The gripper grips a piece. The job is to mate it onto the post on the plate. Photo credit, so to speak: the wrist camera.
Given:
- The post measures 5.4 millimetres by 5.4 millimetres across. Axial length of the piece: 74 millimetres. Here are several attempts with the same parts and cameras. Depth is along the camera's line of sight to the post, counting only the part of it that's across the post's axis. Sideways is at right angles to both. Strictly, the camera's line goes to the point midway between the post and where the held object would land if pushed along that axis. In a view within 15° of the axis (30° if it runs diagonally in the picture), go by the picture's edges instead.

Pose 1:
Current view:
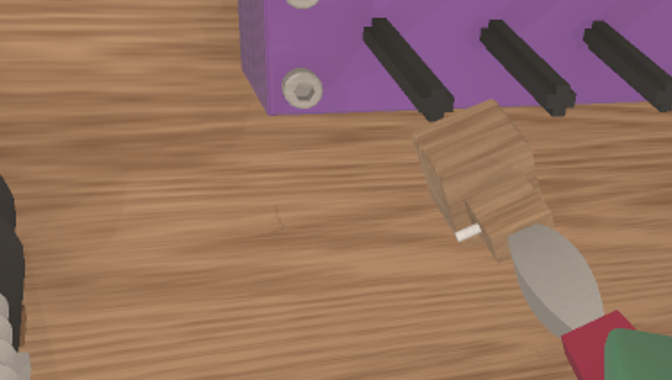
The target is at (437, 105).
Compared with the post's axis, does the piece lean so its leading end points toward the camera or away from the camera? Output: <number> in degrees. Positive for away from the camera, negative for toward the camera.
-2

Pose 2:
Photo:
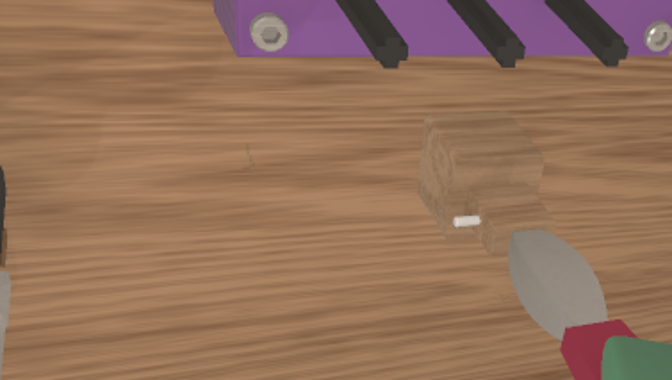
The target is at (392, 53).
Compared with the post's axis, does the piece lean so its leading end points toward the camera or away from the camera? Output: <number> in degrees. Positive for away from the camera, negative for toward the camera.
0

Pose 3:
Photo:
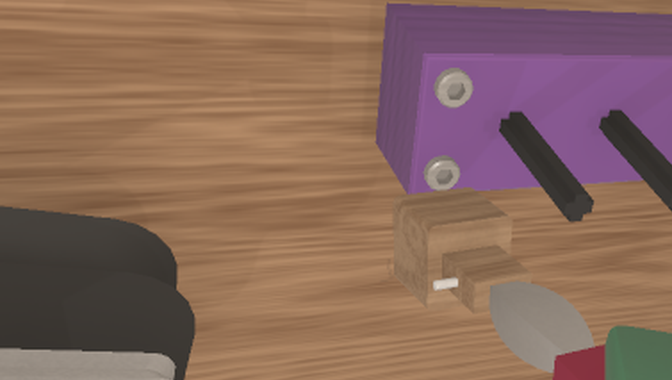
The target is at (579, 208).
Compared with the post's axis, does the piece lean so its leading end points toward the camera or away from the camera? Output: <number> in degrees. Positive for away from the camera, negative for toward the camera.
7

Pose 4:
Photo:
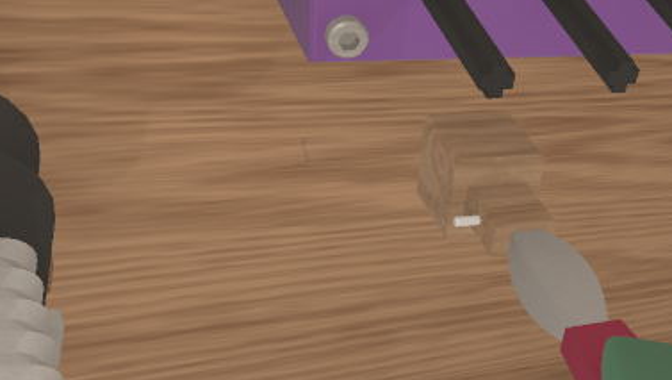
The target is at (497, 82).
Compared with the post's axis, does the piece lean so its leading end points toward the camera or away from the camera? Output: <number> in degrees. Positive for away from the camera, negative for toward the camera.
5

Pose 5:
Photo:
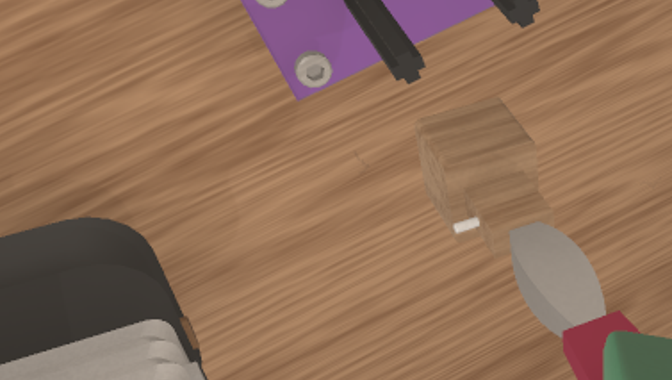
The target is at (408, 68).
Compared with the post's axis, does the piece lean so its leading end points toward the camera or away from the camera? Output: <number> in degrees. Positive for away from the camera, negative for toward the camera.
0
